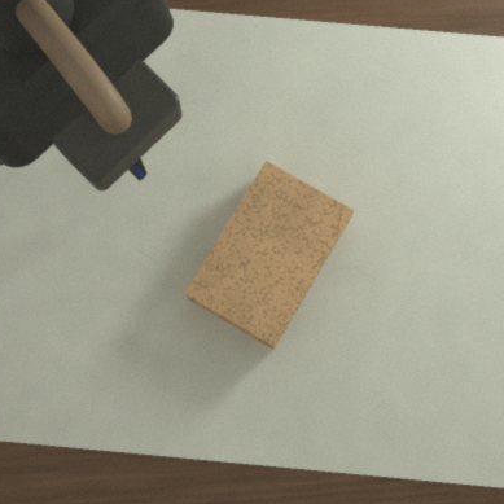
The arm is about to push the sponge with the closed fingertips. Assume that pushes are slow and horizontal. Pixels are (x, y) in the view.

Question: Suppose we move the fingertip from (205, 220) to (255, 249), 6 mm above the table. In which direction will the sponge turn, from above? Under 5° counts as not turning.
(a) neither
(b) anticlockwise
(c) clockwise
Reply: a
